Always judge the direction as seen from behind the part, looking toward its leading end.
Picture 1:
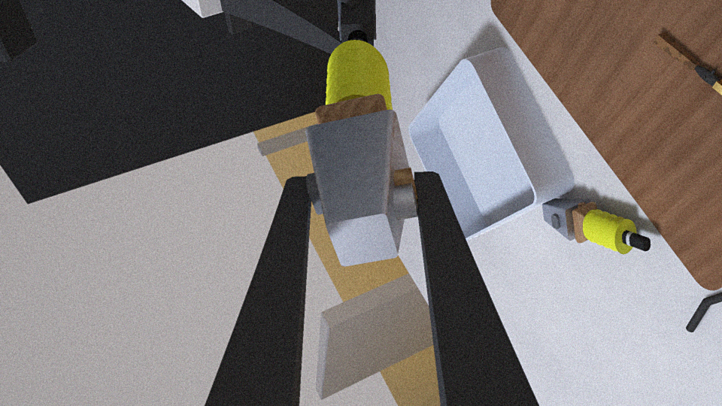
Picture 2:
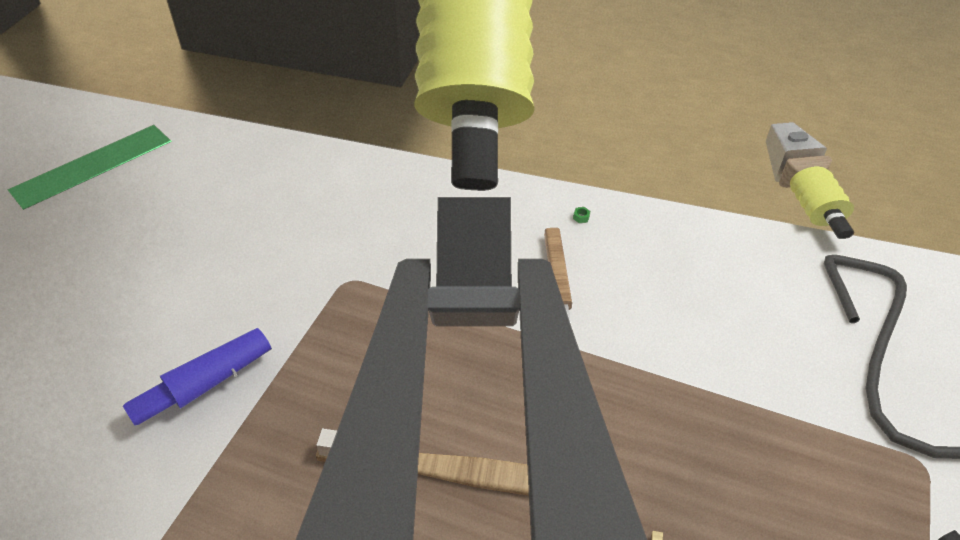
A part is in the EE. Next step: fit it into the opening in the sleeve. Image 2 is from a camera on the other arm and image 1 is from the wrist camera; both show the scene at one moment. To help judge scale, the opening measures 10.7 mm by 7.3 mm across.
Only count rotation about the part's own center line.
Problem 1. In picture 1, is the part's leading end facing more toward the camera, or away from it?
away
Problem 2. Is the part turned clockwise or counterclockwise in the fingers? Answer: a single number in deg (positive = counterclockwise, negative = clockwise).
11
